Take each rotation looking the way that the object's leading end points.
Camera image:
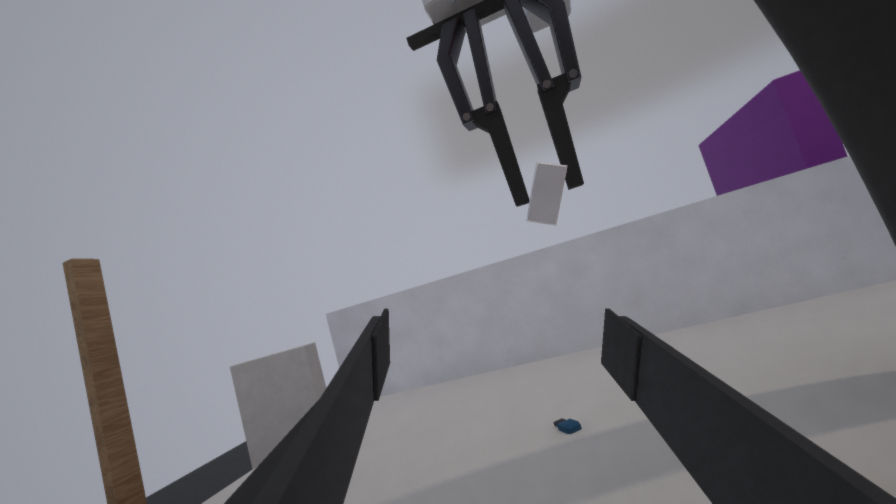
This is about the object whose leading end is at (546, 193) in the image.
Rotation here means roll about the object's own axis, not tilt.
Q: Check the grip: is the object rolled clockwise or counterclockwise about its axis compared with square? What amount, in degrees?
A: Counterclockwise, 27 deg
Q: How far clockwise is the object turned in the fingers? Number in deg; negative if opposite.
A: -27
